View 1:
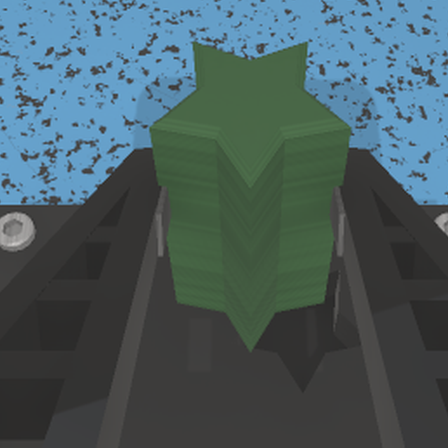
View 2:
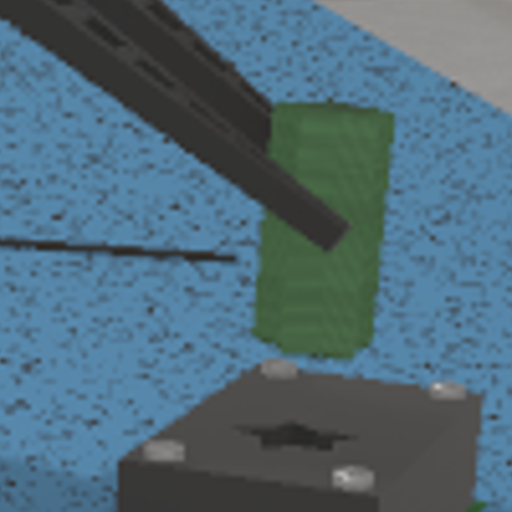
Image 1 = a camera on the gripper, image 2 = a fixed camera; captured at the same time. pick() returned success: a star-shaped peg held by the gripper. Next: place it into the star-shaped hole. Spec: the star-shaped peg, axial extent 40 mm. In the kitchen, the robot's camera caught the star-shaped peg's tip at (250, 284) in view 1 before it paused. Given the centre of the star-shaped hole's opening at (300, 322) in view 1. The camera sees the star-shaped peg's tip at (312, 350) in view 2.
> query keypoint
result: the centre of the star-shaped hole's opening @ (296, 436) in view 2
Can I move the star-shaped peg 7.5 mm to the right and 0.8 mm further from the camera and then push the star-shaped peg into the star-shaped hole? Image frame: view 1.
Yes. It's already straight, so go ahead.
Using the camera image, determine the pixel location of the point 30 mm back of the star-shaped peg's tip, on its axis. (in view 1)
(250, 155)
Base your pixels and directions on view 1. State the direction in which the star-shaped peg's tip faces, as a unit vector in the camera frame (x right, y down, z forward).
[0.00, 0.57, 0.82]
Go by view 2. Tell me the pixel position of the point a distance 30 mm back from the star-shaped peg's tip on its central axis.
(330, 168)
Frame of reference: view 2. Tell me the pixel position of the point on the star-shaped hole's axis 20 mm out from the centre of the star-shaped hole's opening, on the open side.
(306, 315)
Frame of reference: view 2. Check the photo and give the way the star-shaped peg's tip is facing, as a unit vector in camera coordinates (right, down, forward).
[-0.09, 0.98, 0.20]
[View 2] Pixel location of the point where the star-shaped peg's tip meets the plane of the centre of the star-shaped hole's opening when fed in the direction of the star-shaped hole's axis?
(306, 427)
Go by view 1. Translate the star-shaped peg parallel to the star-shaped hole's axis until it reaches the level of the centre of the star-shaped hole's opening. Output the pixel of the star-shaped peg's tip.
(250, 323)
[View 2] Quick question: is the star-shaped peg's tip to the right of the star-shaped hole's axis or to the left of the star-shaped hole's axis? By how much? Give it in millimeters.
right, 1.5 mm
